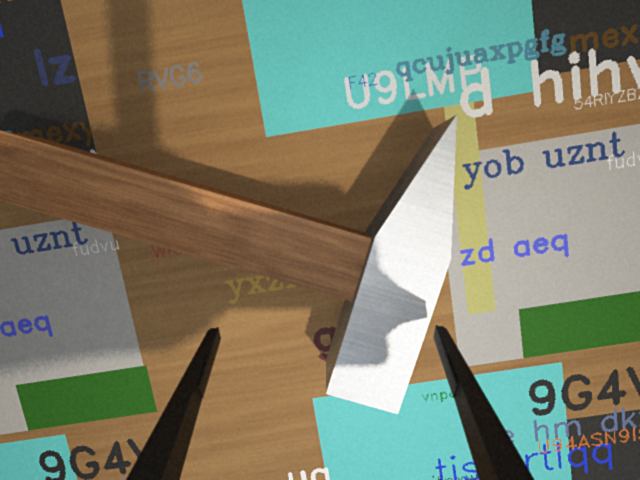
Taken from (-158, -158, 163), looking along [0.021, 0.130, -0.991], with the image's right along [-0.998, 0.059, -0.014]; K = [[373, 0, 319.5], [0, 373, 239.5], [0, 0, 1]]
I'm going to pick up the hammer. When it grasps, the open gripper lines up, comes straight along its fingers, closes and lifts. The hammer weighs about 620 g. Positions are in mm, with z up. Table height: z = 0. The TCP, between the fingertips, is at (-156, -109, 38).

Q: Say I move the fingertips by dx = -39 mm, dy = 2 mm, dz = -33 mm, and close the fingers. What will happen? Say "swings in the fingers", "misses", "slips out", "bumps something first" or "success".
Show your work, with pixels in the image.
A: Open fingertips: (329, 303) and (502, 302)
Their height above the table: 6 mm
Way in: clear.
The fingers overlap it by 27 mm from their tips.
Width at the pads: 28 mm
Once gripped, the pads press on it head-on.
Weight: about 620 g
Center of mass: (374, 279)
The pads can hold that.
Answer: success
